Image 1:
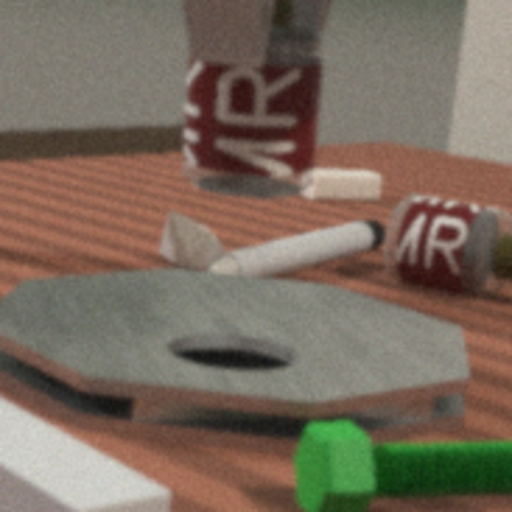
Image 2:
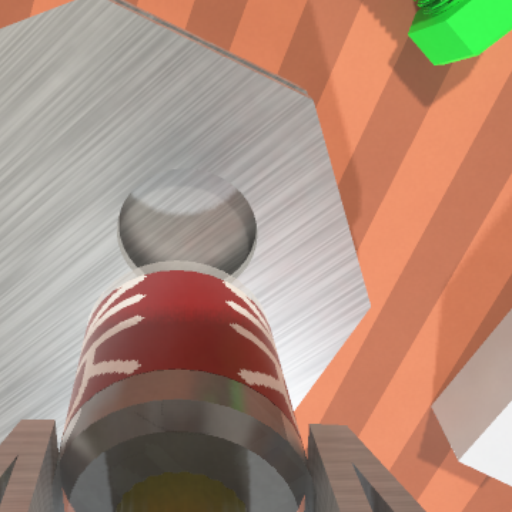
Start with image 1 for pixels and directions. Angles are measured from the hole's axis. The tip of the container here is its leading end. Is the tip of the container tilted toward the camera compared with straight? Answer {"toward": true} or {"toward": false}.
{"toward": false}
